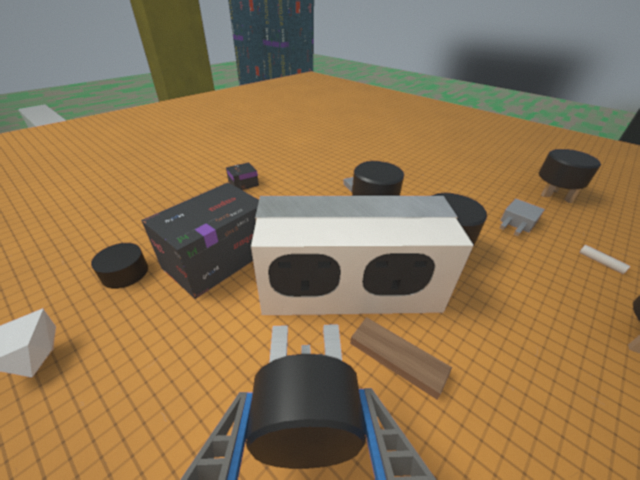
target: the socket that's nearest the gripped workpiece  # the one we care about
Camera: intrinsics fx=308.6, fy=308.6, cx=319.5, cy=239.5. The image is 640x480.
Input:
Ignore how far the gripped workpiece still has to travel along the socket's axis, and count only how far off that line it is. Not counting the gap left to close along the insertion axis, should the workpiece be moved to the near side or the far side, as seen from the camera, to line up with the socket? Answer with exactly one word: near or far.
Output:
far

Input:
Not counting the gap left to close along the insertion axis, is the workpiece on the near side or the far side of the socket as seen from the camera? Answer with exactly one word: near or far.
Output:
near
